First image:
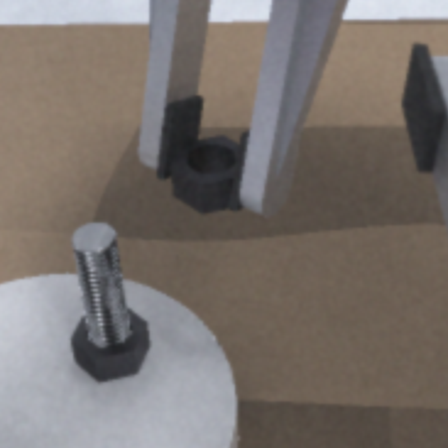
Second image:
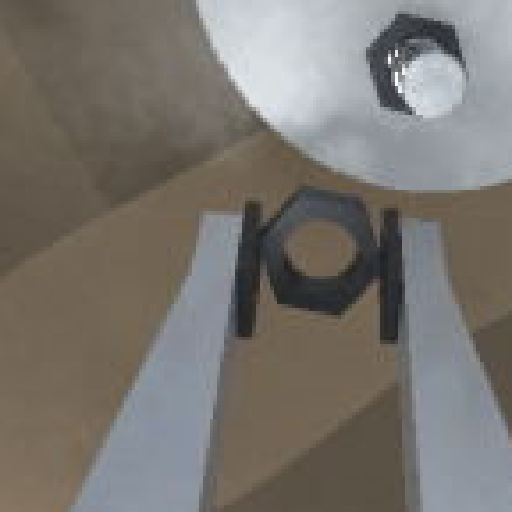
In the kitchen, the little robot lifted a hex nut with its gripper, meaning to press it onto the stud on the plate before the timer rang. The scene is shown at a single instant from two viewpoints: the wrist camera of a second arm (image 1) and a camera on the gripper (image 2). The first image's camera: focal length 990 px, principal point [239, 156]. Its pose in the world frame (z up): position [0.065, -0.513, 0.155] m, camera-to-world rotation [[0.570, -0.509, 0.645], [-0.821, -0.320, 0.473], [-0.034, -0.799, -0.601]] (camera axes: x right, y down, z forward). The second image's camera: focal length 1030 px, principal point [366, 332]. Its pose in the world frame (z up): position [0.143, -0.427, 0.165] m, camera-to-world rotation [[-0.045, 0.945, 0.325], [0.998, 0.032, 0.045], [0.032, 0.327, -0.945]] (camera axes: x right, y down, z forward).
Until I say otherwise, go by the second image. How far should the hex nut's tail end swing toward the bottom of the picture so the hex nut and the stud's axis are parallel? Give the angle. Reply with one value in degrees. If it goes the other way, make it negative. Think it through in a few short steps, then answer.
Leading end at [321, 243]
10 mm back along its center line: [320, 265]
If it were straight, that would be at [320, 265]
The difference has a component of 0.1 px toward the top of the picture
At about 8.8 px/mm, that's 0.1 / 8.8 = 0.0 mm
Its tail end leans asin(0.0 / 10) = 0° that way
Final answer: 0
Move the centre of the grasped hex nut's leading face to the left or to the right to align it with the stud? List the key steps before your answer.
Leading end at [321, 243], stud at [433, 84]
Gap along the axis ≈ 3.2 mm
Pushed straight on, it lands at [321, 236]
Its miss has a component of 111.9 px to the left
Scale that way ≈ 8.32 px/mm
Offset = 111.9 / 8.32 = 13.4 mm
Final answer: right
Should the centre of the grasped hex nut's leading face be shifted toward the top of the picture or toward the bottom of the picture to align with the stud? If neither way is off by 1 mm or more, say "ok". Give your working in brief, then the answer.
Leading end at [321, 243], stud at [433, 84]
Gap along the axis ≈ 3.2 mm
Pushed straight on, it lands at [321, 236]
Its miss has a component of 151.1 px toward the bottom of the picture
Scale that way ≈ 8.38 px/mm
Offset = 151.1 / 8.38 = 18.0 mm
Final answer: up
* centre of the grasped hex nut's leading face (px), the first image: [213, 189]
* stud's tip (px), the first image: [93, 236]
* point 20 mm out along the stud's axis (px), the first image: [78, 143]
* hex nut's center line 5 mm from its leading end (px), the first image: [212, 167]
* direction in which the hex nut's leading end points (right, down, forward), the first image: [0.03, 0.80, 0.60]
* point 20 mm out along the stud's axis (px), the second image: [452, 105]
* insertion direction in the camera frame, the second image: [-0.03, -0.33, 0.94]
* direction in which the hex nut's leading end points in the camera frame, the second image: [-0.03, -0.33, 0.94]
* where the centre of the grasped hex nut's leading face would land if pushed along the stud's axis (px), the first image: [214, 203]
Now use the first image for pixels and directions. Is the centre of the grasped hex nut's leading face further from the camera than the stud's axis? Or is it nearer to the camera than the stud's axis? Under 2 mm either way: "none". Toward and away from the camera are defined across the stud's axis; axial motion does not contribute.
further
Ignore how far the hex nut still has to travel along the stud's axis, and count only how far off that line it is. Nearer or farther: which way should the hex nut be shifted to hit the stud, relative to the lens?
Nearer
